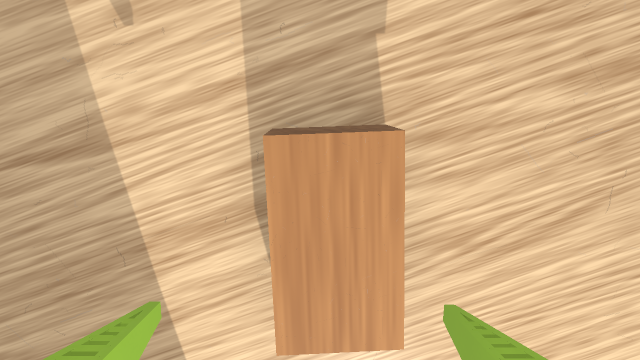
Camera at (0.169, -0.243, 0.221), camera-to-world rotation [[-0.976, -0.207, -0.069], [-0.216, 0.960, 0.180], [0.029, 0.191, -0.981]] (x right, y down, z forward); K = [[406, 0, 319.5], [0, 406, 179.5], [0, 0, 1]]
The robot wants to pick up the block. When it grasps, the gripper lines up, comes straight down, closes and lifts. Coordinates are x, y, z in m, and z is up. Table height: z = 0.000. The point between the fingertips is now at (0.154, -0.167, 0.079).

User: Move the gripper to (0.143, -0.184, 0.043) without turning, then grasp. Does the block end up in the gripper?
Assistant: Yes

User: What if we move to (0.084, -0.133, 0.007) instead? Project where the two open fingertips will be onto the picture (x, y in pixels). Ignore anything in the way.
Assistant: (319, 322) and (502, 324)

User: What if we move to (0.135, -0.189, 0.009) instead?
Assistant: (249, 213) and (445, 217)

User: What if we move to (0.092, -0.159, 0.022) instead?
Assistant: (315, 289) and (515, 291)
